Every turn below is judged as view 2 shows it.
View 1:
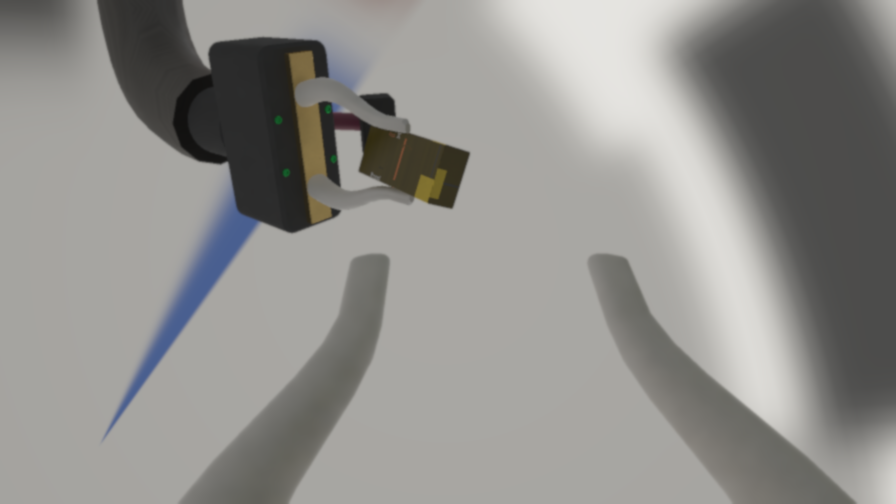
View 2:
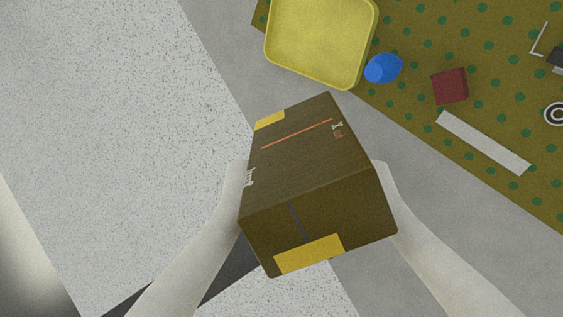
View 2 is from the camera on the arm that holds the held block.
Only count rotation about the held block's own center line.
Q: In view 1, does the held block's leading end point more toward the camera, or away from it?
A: toward
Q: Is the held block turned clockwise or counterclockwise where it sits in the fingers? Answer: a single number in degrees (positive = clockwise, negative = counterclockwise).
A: -24
